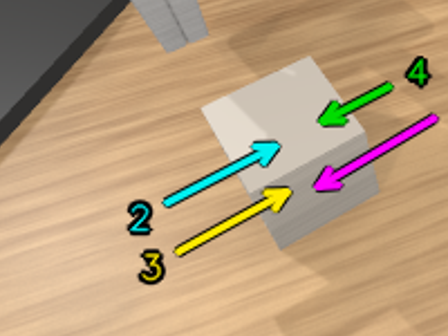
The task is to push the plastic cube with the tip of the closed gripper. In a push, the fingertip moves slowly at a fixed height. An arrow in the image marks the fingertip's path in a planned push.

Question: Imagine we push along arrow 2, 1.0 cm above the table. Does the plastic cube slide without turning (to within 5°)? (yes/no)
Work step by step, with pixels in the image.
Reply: The push goes from (166, 202) to (275, 146).
In the image, it goes mostly right.
The center of mass is at (295, 152). Projected to the push's height, it's at (300, 166).
The push's line passes above the center of mass.
Pushing right, above the center of mass, turns it clockwise.
Answer: no
